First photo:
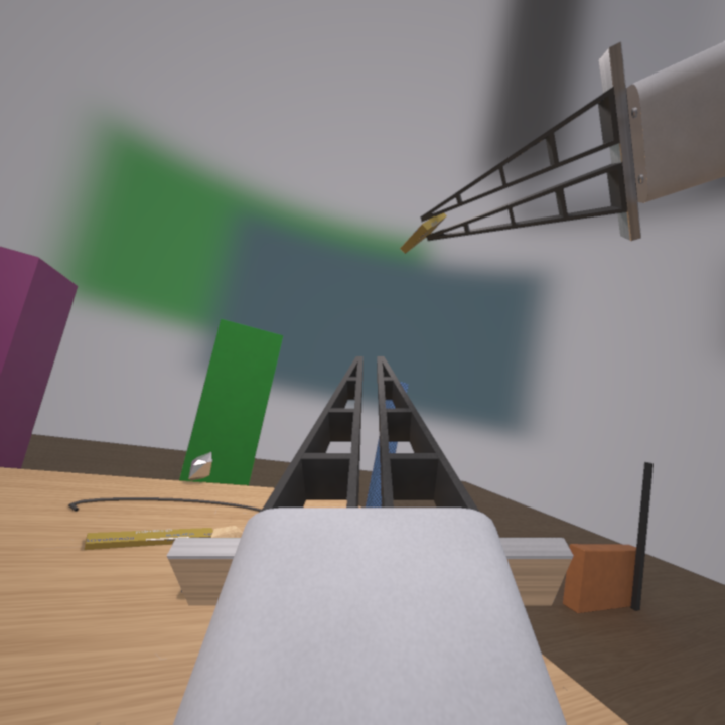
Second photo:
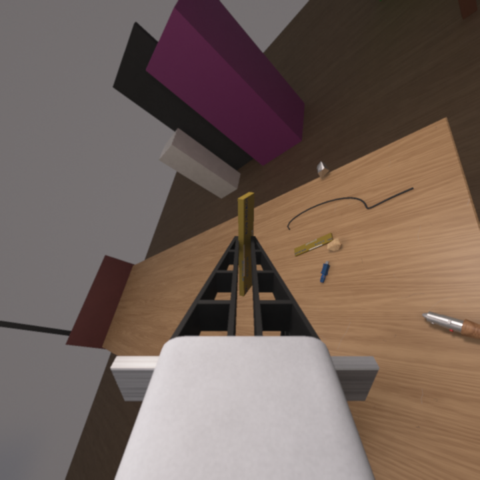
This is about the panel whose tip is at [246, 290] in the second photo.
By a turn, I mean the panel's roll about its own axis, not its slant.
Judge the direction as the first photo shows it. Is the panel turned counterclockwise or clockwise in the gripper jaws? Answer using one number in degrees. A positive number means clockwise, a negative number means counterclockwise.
-26
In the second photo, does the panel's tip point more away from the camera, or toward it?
Away
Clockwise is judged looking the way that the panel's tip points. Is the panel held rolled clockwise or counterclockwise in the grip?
Clockwise
